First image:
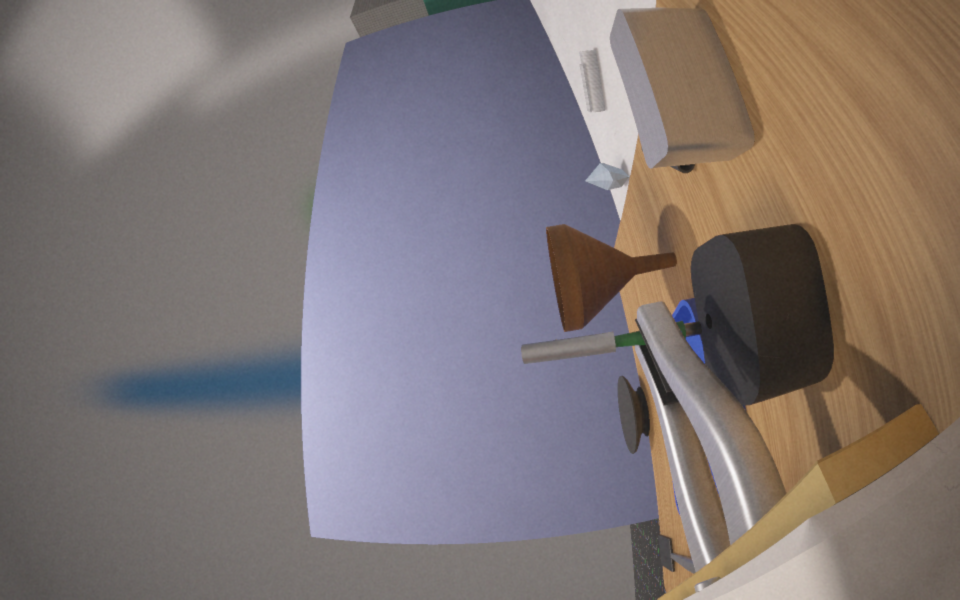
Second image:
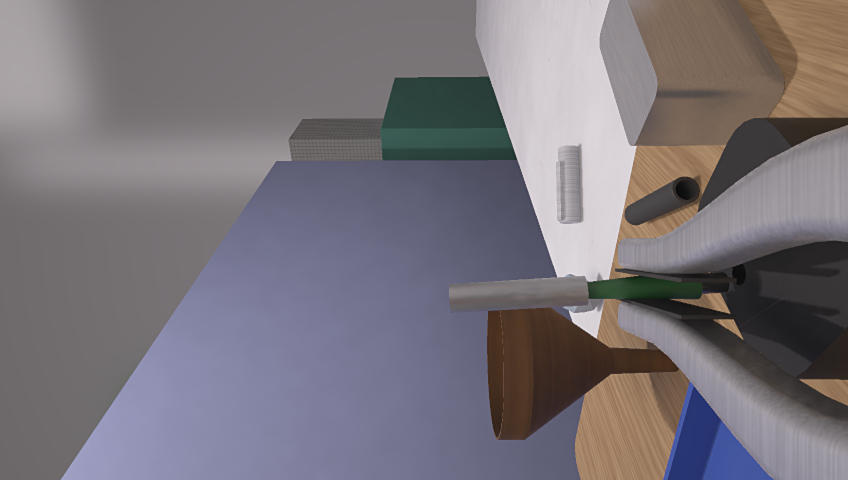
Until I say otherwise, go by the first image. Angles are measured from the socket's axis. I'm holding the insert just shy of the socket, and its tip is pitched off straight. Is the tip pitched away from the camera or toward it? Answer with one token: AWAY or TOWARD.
TOWARD
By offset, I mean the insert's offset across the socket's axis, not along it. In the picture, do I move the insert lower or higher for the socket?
Move it higher in the picture.
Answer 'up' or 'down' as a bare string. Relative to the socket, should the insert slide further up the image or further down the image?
up
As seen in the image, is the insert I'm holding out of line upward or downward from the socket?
downward
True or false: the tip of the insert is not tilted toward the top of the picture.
True
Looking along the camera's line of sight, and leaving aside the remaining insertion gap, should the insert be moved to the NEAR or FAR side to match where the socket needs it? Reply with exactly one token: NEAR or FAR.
NEAR
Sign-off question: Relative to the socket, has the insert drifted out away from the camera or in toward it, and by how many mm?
Out away from the camera, 1.2 mm
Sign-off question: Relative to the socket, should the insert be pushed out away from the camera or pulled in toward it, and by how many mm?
In toward the camera, 1.2 mm
